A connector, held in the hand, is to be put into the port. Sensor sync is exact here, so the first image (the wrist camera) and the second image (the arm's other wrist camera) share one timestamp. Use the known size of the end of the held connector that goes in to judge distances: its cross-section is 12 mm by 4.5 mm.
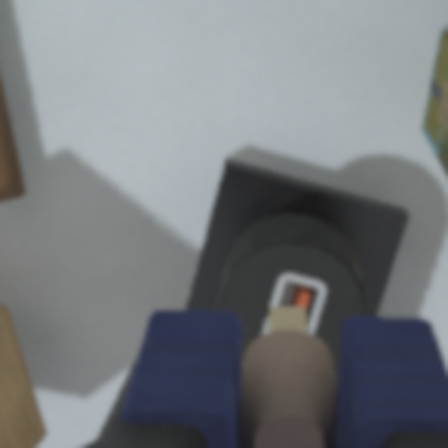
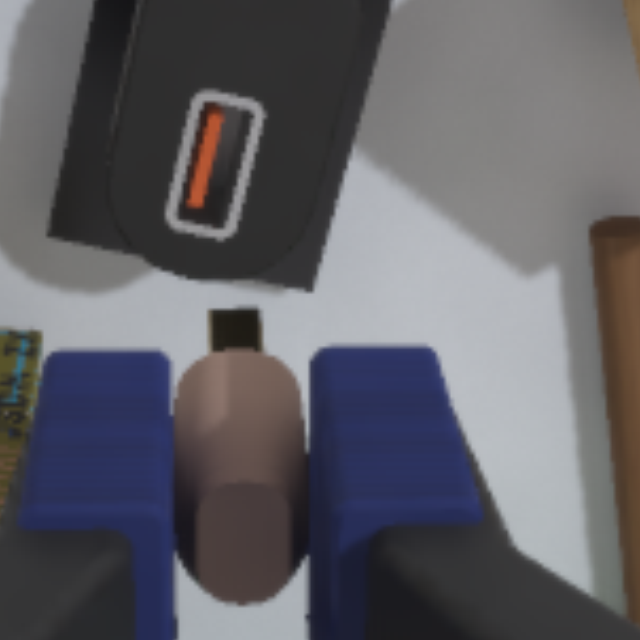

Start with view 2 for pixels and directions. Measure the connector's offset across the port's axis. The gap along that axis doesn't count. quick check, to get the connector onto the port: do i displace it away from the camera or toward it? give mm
toward the camera, 8 mm
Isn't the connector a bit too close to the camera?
No
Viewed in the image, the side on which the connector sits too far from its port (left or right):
Right
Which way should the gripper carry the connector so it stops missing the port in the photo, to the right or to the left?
It should carry it to the left.
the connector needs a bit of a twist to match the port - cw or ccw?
cw
